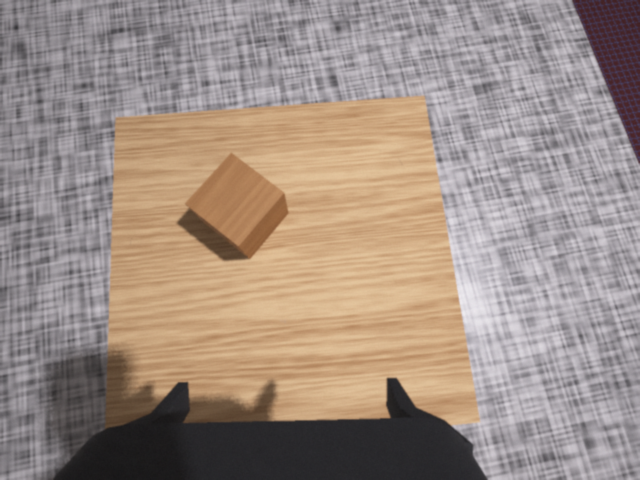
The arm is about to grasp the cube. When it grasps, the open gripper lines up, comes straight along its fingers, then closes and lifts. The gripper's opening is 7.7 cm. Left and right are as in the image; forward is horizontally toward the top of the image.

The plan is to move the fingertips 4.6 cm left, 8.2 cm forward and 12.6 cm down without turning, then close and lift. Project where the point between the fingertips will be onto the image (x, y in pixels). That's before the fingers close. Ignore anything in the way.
[240, 252]

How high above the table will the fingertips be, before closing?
3.6 cm

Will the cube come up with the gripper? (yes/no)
no

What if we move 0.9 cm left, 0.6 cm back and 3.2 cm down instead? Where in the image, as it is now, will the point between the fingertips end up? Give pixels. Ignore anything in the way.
[273, 397]

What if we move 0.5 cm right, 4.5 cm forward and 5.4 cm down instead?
[304, 291]

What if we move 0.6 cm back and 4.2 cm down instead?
[293, 393]

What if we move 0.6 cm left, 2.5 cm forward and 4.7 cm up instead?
[257, 329]
